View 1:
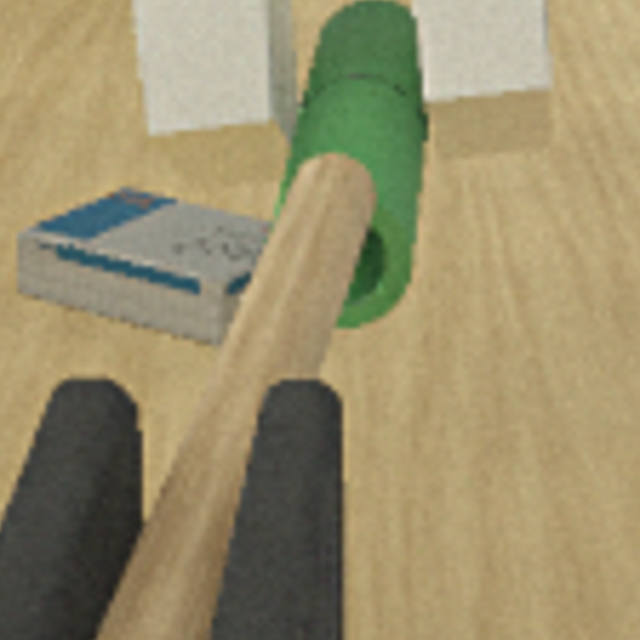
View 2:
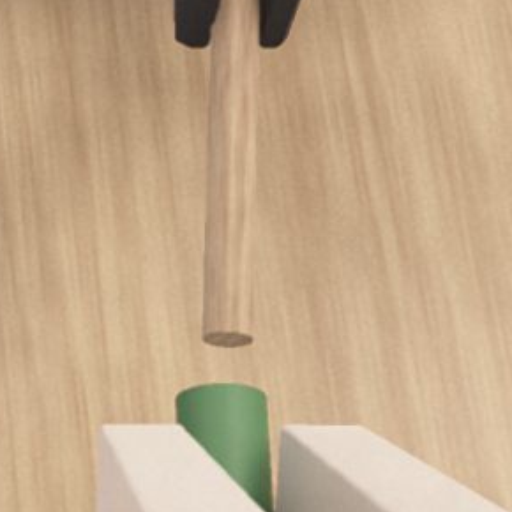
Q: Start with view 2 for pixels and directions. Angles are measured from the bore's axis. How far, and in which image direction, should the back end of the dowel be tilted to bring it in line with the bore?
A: 4° to the left
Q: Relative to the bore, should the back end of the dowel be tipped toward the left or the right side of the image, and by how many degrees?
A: Toward the left side, 4 degrees
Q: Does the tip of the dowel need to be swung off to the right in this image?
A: Yes.
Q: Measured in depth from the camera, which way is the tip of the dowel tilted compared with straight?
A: Away from the camera
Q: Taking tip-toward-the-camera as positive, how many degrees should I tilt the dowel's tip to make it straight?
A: 4 degrees
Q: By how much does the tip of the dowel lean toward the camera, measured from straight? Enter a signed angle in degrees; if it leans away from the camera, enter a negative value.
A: -4°
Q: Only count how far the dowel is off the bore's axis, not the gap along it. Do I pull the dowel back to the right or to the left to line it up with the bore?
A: left
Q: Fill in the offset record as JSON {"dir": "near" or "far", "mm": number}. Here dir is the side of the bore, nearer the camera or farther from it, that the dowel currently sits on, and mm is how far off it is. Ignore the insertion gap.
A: {"dir": "near", "mm": 6.1}
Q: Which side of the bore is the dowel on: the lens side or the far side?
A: the lens side
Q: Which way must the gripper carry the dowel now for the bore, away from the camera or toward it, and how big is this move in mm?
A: Away from the camera, 6.1 mm.
